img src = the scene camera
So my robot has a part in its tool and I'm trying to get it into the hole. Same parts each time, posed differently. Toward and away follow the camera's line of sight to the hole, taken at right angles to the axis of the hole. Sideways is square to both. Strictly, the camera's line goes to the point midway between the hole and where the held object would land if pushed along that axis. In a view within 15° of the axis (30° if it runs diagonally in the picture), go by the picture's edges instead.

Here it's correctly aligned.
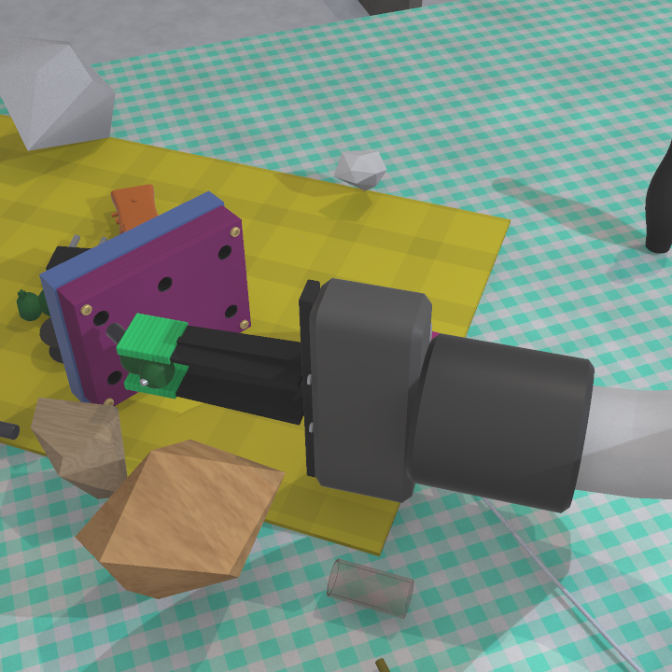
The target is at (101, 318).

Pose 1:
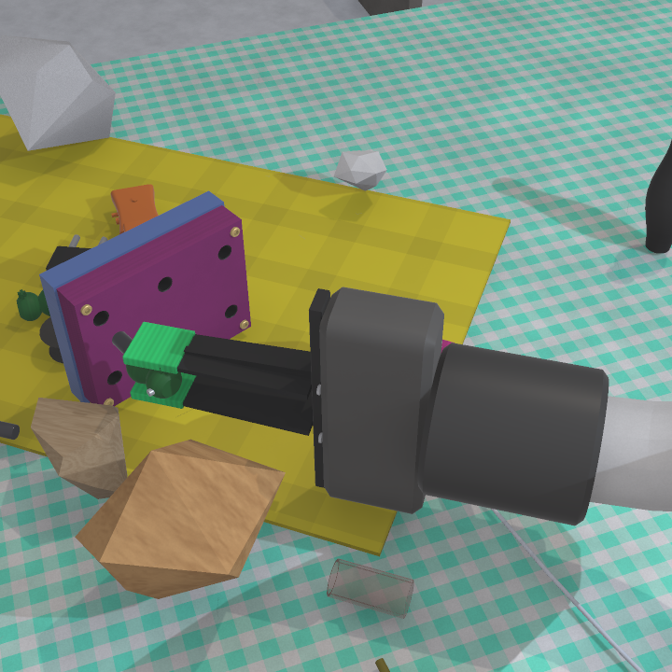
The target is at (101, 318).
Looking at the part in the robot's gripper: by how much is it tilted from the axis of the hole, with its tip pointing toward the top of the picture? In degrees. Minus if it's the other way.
0

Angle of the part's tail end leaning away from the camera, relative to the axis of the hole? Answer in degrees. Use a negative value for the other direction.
0

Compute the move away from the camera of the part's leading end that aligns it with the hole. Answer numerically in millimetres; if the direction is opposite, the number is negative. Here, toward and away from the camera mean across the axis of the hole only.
2.5
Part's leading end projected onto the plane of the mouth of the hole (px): (97, 317)

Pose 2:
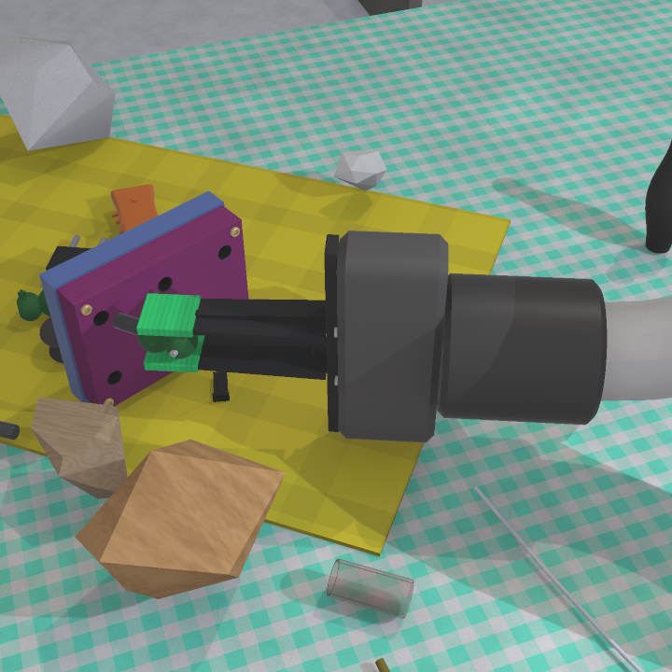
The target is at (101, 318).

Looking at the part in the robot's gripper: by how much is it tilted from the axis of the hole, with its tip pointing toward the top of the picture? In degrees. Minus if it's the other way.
-20

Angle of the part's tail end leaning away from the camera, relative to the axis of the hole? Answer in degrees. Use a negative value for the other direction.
4
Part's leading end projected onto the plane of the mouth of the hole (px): (107, 311)

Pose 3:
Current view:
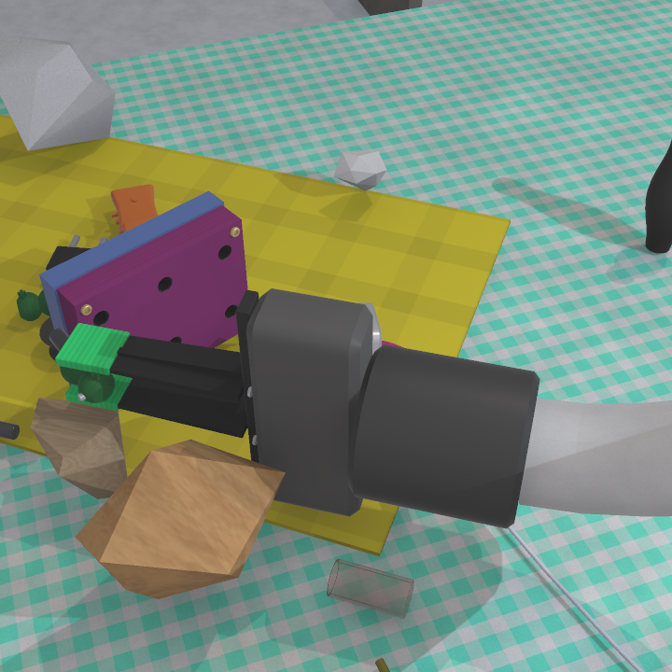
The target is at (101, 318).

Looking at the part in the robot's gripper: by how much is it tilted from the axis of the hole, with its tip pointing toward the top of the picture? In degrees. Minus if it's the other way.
6

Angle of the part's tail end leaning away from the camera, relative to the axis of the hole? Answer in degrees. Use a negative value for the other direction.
5

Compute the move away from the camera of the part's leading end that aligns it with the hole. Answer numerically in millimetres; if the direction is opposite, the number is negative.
16.2
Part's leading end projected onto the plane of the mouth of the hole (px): (54, 332)

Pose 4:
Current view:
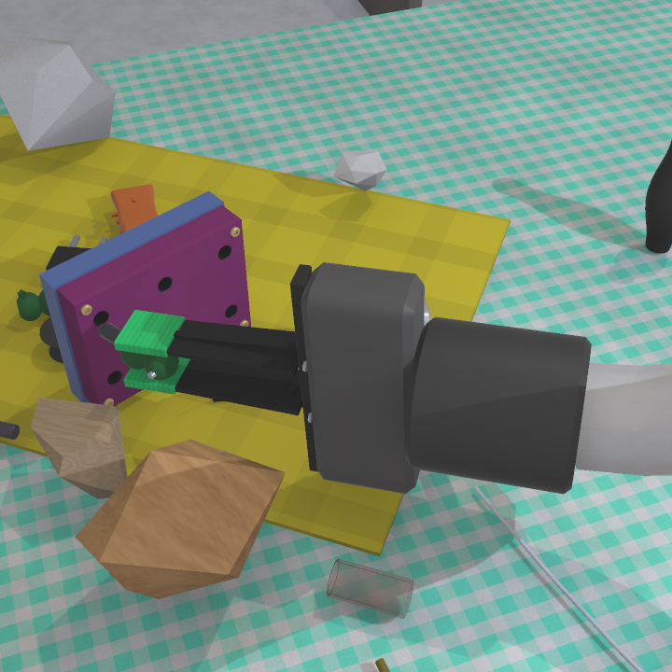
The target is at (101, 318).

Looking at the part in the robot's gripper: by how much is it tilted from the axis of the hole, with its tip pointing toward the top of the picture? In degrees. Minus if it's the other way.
-11

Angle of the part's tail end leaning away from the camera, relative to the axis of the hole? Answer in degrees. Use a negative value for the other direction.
5

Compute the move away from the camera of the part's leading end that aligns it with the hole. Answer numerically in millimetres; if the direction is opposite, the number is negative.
1.6
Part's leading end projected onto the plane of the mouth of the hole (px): (95, 320)

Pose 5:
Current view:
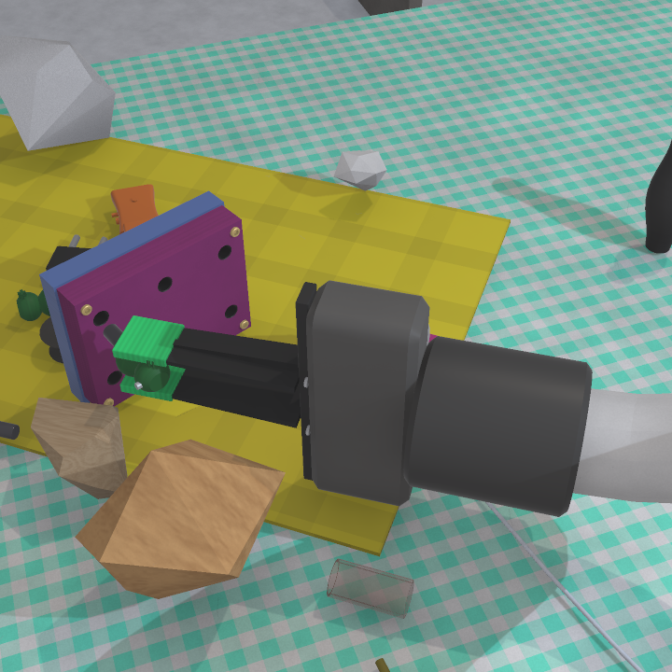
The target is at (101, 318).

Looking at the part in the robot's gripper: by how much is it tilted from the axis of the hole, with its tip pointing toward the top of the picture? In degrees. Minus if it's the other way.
2

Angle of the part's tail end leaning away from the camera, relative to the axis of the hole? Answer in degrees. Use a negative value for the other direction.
0

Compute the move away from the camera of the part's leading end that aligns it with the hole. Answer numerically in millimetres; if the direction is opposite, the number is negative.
1.9
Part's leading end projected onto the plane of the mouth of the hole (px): (97, 318)

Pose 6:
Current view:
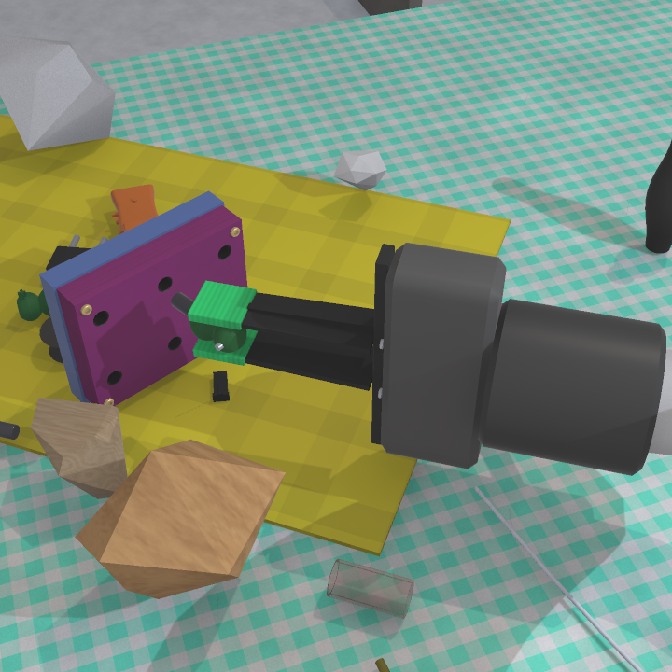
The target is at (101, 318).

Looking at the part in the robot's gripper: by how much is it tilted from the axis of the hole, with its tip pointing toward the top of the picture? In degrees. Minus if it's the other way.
-5

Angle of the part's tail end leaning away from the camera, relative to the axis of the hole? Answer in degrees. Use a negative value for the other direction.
3

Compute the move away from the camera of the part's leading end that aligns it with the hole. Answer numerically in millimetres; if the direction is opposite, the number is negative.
-7.6
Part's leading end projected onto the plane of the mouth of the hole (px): (152, 278)

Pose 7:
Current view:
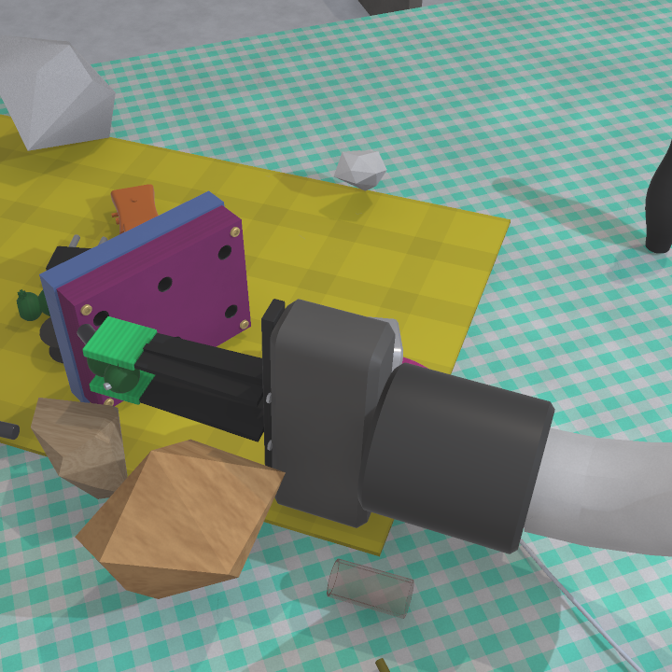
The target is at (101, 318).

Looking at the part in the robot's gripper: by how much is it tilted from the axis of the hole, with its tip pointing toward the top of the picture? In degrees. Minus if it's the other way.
5

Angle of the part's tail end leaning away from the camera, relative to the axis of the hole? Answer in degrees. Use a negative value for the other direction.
-1

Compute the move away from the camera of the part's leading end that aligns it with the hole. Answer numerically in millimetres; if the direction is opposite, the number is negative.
3.2
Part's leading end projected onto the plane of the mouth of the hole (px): (83, 329)
